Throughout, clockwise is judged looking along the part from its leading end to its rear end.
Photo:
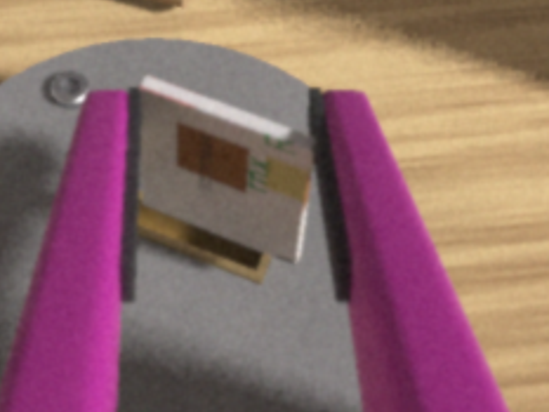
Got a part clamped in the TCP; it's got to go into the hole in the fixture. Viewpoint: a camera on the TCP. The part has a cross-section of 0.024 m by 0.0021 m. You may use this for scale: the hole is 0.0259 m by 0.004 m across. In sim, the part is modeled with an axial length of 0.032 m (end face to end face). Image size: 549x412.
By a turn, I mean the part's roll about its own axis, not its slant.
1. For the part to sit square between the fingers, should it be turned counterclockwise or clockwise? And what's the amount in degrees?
clockwise, 23 deg

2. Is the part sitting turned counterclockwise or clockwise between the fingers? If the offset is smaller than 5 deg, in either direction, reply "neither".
counterclockwise
